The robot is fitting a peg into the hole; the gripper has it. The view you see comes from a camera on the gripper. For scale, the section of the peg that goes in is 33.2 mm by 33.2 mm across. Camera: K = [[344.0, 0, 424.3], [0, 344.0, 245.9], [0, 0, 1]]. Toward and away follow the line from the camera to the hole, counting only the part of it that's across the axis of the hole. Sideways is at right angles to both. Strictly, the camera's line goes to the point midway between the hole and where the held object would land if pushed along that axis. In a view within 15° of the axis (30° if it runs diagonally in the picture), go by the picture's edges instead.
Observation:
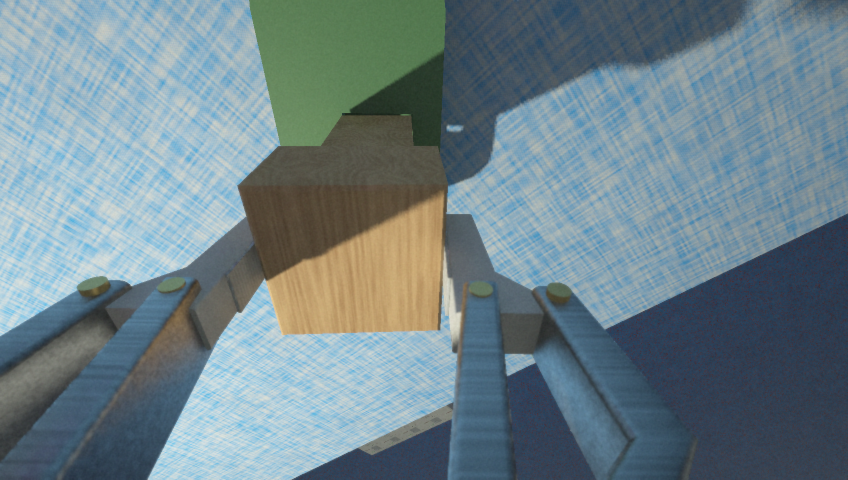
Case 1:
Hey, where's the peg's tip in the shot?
x=378, y=149

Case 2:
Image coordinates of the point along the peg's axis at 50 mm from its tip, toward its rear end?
x=370, y=189

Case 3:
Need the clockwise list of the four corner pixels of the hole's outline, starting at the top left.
x=341, y=112, x=412, y=114, x=413, y=180, x=349, y=179

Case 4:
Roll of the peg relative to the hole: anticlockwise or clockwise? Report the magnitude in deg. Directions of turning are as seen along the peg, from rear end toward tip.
0°

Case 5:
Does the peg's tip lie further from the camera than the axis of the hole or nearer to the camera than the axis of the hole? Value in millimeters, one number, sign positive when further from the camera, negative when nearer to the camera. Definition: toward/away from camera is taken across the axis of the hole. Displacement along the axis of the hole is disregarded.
-0.5

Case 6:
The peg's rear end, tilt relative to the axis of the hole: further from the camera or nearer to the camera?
Nearer

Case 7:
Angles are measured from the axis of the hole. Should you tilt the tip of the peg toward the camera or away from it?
toward

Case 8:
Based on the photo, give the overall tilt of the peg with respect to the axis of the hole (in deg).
3°
